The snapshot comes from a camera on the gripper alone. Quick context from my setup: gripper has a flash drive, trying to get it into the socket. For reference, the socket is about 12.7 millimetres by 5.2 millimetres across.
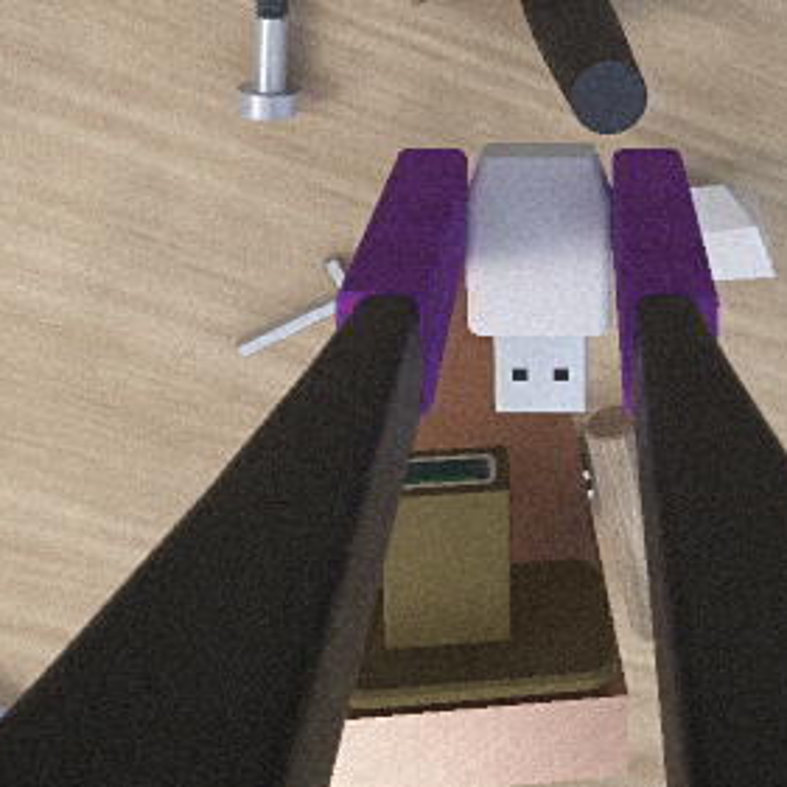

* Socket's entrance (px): (445, 471)
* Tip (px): (541, 404)
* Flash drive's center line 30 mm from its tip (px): (539, 193)
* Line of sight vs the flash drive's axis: 58°
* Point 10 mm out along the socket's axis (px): (443, 408)
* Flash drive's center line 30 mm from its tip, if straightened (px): (541, 194)
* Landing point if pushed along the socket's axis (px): (541, 502)

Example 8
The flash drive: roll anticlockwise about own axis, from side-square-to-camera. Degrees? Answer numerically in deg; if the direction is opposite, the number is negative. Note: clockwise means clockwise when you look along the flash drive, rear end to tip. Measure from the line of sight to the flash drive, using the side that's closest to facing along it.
-2

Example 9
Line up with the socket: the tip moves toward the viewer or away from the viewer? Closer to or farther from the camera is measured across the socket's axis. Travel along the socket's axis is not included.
Away

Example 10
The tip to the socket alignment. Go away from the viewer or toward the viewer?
Away

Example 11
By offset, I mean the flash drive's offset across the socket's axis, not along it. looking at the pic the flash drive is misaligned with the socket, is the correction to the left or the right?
to the left

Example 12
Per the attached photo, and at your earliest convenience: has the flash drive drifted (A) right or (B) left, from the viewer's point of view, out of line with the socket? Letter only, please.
A
